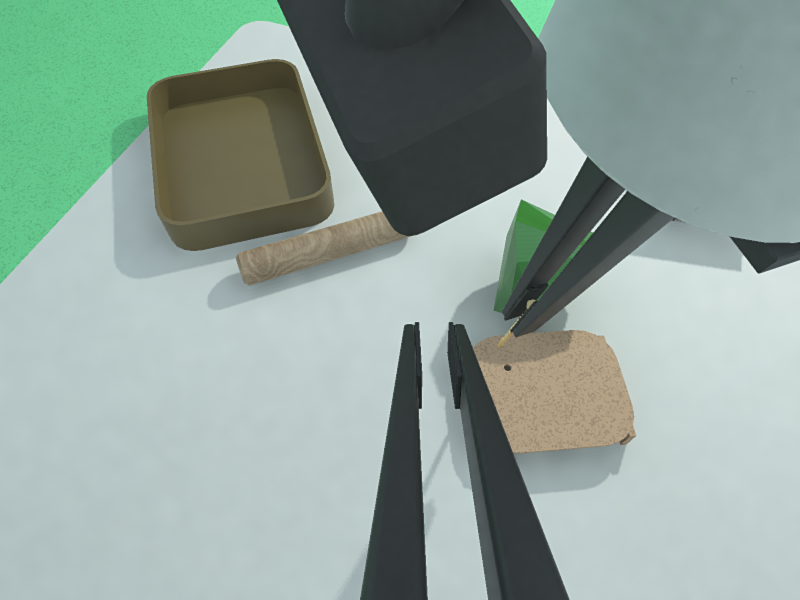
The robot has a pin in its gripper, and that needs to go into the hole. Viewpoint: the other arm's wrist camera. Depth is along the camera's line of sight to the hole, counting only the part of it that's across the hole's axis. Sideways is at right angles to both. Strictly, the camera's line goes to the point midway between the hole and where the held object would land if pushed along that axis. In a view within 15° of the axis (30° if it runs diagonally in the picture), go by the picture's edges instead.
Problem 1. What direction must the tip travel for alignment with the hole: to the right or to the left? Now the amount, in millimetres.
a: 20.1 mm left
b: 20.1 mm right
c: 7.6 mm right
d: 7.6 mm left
c
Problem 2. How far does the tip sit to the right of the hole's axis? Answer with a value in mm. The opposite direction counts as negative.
-7.6
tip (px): (497, 348)
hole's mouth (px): (507, 367)
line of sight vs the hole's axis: 28 deg
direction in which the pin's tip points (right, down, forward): [-0.20, 0.49, 0.85]
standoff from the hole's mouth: 13.8 mm
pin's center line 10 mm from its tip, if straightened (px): (500, 337)
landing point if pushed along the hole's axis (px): (493, 361)
